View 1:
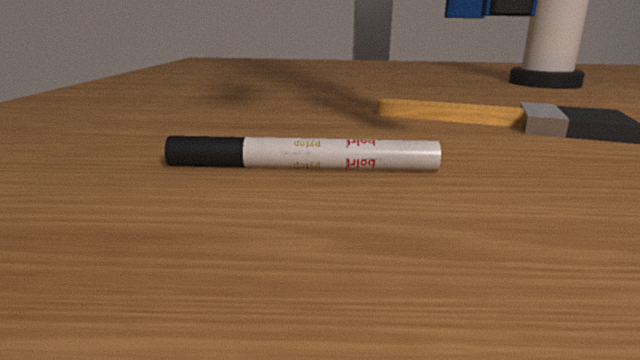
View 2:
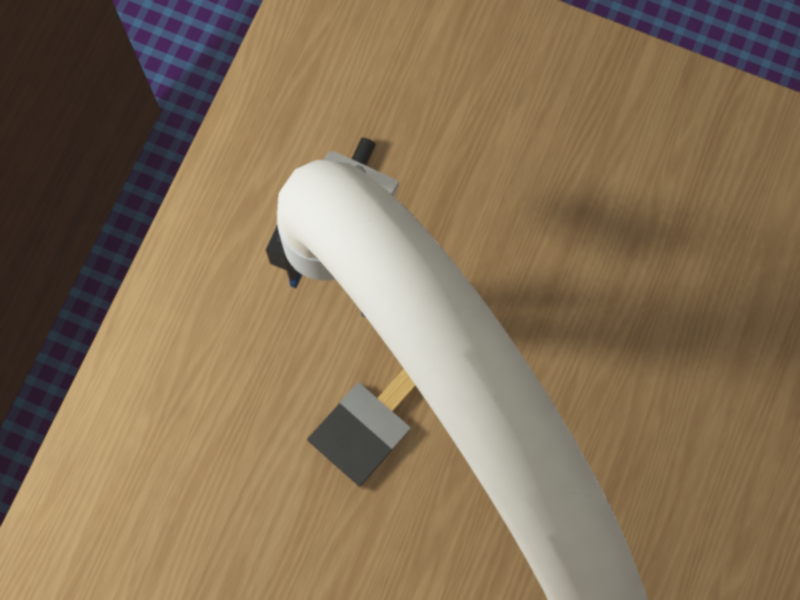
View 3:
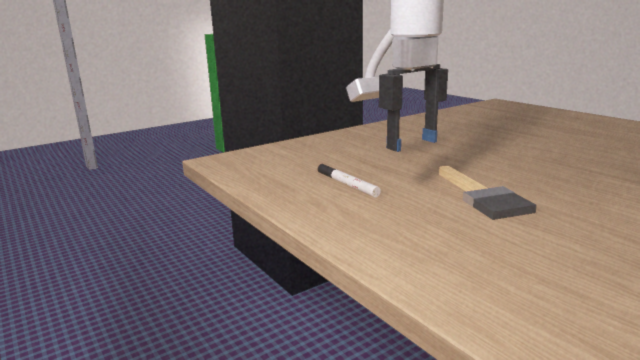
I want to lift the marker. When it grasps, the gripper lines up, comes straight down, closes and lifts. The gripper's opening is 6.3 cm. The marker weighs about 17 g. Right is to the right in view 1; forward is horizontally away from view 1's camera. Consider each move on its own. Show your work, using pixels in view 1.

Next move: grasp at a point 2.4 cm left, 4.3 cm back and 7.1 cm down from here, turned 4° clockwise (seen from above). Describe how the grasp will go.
Open fingertips: (460, 183) and (436, 146)
Their height above the table: 0.6 cm
Way in: clear.
The fingers overlap it by 1.0 cm from their tips.
Width at the pads: 1.5 cm
Once gripped, the pads press on it head-on.
Weight: about 17 g
Center of mass: (302, 153), 6.9 cm horizontally from the middle of where it's gripped
The pads can hold that.
Answer: It's held firmly, and lifts cleanly.

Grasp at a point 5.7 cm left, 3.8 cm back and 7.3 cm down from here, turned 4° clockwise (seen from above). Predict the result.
Open fingertips: (384, 183) and (379, 146)
Their height above the table: 0.4 cm
Way in: clear.
The fingers overlap it by 1.2 cm from their tips.
Width at the pads: 1.7 cm
Once gripped, the pads press on it head-on.
Weight: about 17 g
Center of mass: (302, 153), 4.2 cm horizontally from the middle of where it's gripped
The pads can hold that.
Answer: It's held firmly, and lifts cleanly.
